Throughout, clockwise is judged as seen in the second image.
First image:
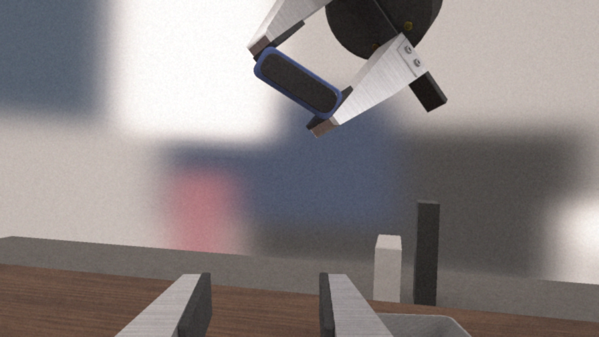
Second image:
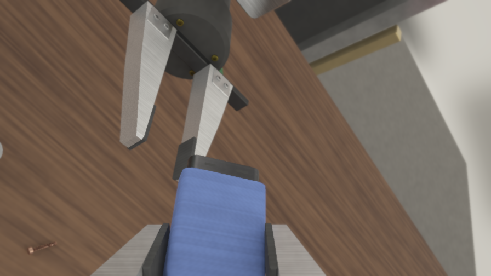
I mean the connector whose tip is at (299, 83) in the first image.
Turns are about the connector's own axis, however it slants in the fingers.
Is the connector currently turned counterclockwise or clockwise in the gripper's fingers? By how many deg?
20 degrees clockwise
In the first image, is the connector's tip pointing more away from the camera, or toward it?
Toward
